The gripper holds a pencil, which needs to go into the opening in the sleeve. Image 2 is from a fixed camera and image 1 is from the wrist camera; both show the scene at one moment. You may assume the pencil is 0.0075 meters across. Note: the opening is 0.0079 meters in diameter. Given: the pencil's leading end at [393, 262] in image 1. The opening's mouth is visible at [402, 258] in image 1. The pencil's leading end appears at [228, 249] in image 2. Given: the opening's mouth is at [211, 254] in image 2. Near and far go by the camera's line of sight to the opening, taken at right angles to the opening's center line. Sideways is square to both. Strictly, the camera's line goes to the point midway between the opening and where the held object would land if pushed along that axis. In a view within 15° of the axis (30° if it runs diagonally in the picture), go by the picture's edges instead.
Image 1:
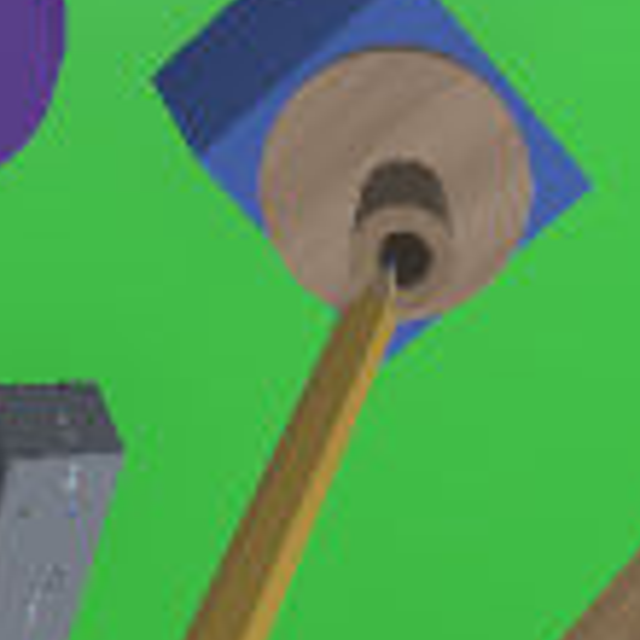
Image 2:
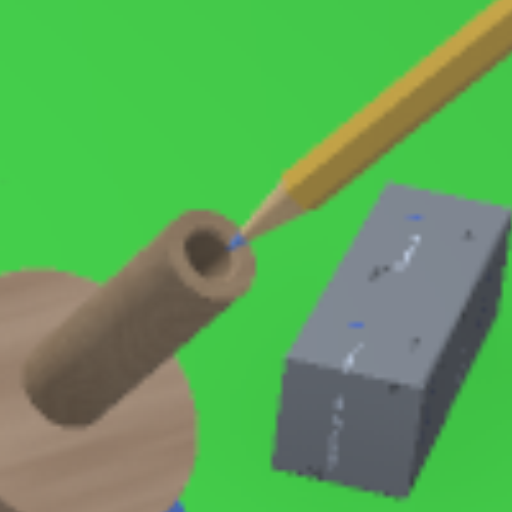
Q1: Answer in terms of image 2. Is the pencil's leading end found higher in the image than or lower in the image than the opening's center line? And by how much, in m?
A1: Lower, 0.0011 m
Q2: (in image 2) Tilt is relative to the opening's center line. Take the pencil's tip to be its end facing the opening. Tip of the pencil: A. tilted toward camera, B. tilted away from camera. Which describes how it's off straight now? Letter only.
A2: A
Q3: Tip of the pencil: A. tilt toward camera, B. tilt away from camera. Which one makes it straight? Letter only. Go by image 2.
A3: B
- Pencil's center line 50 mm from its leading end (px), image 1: [301, 468]
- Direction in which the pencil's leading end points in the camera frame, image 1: [0.21, -0.53, 0.82]
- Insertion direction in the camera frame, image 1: [0.01, -0.28, 0.96]
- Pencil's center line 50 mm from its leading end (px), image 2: [464, 58]
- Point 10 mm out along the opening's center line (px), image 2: [244, 225]
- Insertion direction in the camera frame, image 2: [-0.42, 0.44, 0.79]
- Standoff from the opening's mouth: 0.0028 m
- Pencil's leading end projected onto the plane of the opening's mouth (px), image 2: [218, 257]
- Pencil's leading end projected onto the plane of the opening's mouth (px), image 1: [393, 258]
